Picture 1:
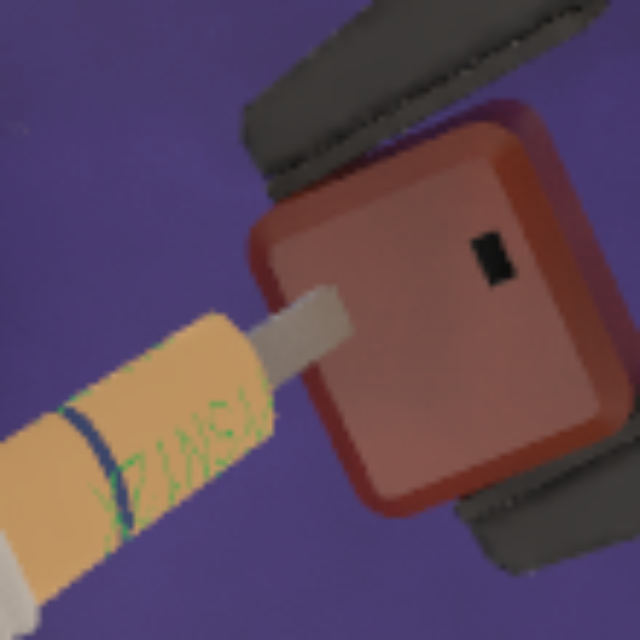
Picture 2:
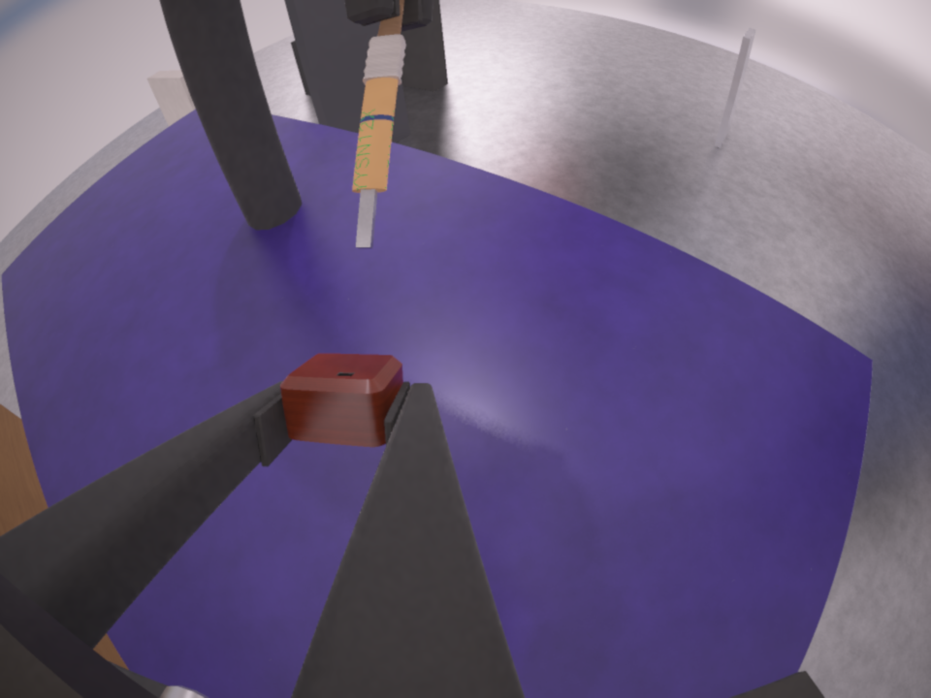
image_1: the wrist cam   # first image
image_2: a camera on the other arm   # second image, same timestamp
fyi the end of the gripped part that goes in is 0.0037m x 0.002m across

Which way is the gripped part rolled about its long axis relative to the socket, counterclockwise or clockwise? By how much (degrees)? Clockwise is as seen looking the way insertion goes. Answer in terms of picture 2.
Unclear from this view: somewhere between 16° clockwise and 15° counterclockwise. A closer look or another angle would help.

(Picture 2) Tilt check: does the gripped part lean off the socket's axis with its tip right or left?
Left

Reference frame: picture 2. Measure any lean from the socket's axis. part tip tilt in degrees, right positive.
-7

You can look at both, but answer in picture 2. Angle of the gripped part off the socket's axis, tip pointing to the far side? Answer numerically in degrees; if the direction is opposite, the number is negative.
-13

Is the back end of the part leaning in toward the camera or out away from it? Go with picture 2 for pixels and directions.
away

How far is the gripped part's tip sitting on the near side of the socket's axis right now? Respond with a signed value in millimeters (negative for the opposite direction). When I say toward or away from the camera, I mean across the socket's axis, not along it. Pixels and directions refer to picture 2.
-3.5

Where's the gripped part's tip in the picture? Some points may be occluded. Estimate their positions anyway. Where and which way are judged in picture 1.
x=332, y=311

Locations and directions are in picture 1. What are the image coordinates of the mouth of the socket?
x=493, y=258

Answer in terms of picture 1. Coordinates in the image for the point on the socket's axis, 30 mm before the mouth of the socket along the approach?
x=436, y=346

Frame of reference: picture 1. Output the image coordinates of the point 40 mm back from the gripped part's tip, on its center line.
x=34, y=513

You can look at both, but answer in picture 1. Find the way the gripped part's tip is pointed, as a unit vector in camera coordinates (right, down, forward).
[0.40, -0.31, 0.86]

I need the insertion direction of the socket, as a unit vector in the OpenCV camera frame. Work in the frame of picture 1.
[0.16, -0.25, 0.95]

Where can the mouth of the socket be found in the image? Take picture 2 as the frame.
x=345, y=374

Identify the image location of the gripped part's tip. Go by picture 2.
x=364, y=247

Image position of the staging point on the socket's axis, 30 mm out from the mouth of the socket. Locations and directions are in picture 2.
x=336, y=250

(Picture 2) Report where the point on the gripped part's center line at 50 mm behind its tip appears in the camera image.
x=383, y=71

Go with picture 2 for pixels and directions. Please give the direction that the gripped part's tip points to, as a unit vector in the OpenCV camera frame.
[-0.05, 1.00, 0.03]

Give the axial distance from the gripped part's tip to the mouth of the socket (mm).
30.1 mm

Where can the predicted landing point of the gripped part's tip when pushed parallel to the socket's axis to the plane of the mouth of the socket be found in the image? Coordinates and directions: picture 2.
x=371, y=367

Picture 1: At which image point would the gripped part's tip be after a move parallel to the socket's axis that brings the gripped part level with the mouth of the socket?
x=404, y=229
